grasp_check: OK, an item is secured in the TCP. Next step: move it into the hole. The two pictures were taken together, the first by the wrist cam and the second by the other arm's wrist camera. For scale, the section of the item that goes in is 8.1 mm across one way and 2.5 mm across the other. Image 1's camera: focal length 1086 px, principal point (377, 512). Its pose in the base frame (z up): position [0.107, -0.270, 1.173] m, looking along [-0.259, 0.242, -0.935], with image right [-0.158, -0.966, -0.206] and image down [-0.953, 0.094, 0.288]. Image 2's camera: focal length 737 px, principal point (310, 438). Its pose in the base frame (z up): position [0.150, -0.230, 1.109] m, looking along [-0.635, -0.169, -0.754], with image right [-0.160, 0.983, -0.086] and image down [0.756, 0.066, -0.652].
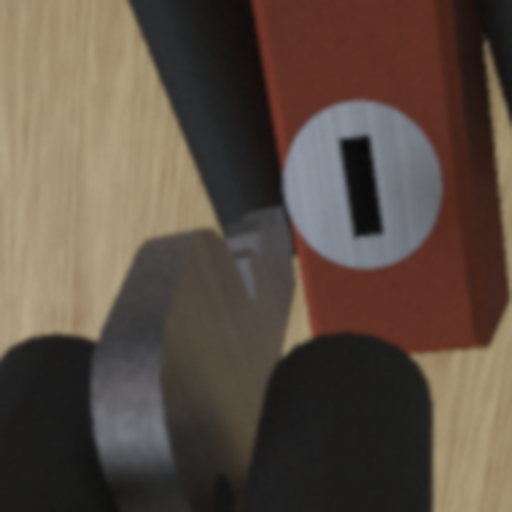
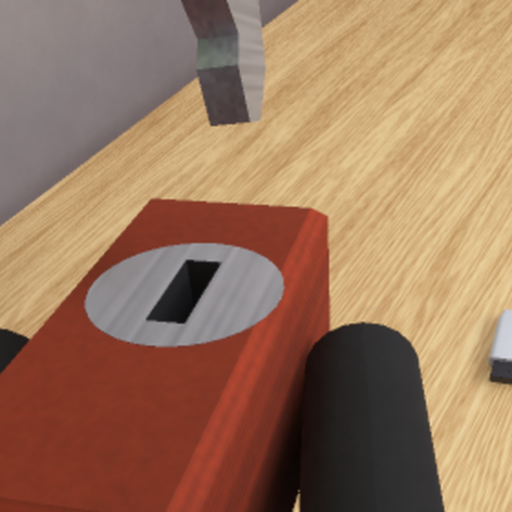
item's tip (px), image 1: (271, 223)
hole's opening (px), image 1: (361, 187)
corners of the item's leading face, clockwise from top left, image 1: (252, 212), (282, 206), (290, 234), (260, 240)
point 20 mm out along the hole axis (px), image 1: (298, 229)
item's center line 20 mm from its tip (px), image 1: (236, 359)
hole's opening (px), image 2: (185, 290)
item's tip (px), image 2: (235, 123)
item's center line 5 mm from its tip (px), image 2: (223, 29)
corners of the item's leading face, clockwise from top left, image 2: (210, 126), (222, 124), (260, 120), (250, 122)
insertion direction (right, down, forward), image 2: [0.03, 0.74, 0.67]
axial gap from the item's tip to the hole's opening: 12 mm
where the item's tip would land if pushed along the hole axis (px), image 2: (252, 291)
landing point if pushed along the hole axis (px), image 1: (310, 200)
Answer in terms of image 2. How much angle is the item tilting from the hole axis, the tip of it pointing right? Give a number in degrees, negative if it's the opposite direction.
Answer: 1
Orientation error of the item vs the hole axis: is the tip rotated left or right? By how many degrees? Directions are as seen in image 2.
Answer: right, 1°
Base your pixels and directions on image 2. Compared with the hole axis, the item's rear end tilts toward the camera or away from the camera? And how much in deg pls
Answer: away, 18°
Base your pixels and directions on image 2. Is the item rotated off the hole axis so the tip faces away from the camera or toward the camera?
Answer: toward
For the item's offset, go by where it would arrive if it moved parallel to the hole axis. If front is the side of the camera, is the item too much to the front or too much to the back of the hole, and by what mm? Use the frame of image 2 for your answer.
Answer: Too much to the front, 1 mm.
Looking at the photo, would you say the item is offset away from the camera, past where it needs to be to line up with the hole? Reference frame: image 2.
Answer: No
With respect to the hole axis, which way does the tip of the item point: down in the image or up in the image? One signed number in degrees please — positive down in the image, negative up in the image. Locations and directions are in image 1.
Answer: -15
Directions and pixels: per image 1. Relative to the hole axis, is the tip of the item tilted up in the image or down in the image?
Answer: up
